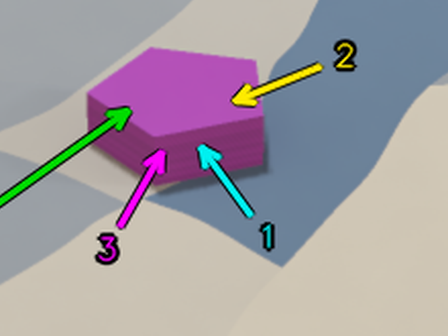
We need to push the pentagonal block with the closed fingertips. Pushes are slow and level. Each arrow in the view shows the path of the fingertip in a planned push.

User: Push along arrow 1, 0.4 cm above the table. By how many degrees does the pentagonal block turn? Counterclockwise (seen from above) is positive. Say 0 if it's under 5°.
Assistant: 0
